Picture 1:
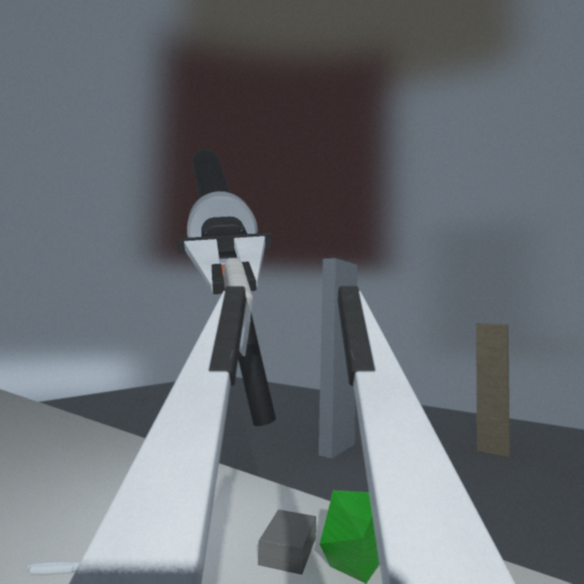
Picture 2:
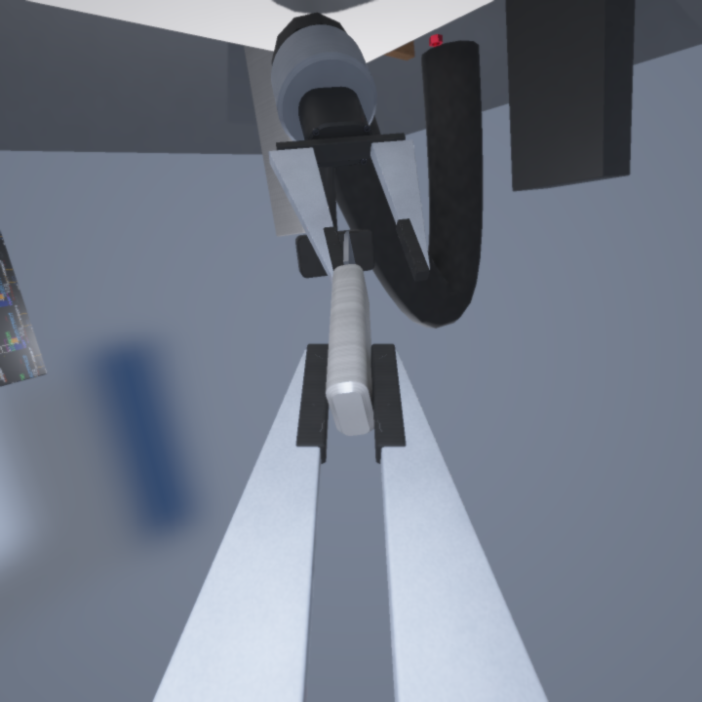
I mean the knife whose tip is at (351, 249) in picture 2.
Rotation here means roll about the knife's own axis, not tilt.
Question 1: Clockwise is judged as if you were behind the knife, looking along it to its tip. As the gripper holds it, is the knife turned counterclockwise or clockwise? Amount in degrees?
Counterclockwise, 11°

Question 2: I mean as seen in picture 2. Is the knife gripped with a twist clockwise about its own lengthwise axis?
No

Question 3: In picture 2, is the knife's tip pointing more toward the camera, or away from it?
Away
